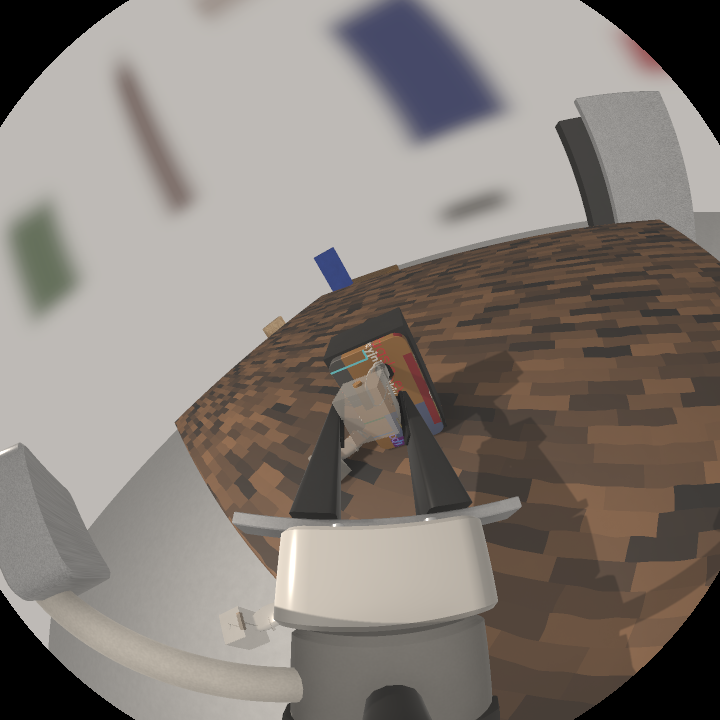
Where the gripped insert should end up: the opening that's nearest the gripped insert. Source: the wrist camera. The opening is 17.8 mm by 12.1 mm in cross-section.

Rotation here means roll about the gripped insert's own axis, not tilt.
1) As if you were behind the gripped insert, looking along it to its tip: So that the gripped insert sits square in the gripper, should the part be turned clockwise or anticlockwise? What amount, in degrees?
clockwise, 25°
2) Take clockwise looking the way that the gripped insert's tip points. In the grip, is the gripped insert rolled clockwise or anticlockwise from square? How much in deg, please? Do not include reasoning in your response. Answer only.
anticlockwise, 25°
